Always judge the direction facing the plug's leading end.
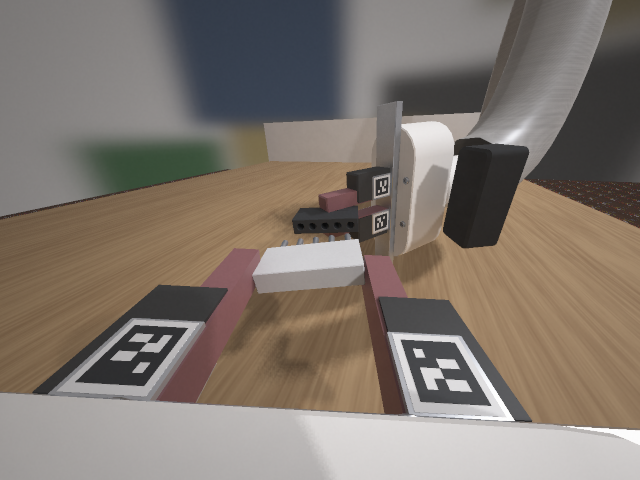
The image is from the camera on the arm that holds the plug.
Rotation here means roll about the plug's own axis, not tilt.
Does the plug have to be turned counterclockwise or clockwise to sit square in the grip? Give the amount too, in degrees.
10 degrees counterclockwise
